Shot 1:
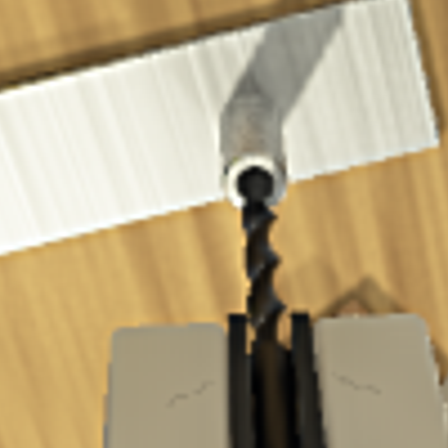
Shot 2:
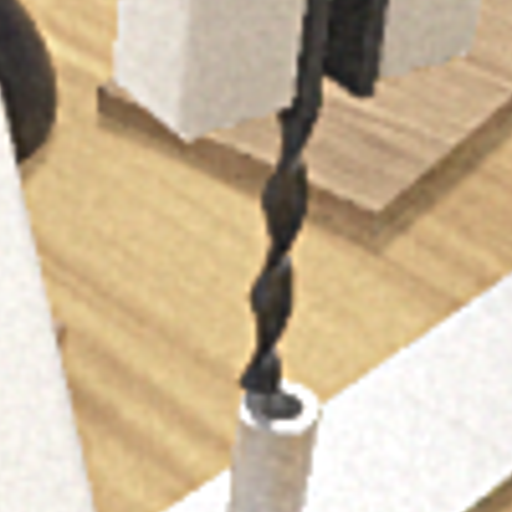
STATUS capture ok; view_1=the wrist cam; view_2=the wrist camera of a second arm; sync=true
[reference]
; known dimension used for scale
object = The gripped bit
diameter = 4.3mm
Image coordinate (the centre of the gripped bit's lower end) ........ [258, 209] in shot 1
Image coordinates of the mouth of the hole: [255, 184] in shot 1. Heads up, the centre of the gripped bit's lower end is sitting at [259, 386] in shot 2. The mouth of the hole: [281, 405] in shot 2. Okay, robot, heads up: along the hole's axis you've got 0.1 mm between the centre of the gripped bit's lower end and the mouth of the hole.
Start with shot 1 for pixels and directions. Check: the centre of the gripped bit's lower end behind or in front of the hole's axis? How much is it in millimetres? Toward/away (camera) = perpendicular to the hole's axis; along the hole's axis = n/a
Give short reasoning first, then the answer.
Shot 1: leading end at [258, 209], hole at [255, 184]
Shot 2: leading end at [259, 386], hole at [281, 405]
Let g be the gap along the axis, d the offset away from shot 1's camera, and s the offset to the right in shot 1
s ≈ 0.2 mm
In shot 1 it looks 2.9 mm out along the axis: 0.43 g + 0.9 d = 2.9
In shot 2 it looks 1.5 mm out along the axis: 0.76 g + 0.47 d - 0.44 s = 1.5
Solving: g = 0.1 mm, d = 3.2 mm
Answer: Behind, 3.2 mm
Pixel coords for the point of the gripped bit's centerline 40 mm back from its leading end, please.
[272, 386]
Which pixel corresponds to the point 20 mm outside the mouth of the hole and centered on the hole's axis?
[261, 263]
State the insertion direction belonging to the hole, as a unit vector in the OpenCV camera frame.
[-0.11, -0.56, 0.82]
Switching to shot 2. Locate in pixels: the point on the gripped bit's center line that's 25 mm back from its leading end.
[288, 168]
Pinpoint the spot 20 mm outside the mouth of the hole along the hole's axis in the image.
[306, 234]
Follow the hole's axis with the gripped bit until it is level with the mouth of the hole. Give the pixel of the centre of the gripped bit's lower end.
[259, 387]
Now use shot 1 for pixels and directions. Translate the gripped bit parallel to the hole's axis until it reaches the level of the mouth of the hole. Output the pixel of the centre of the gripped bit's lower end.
[258, 208]
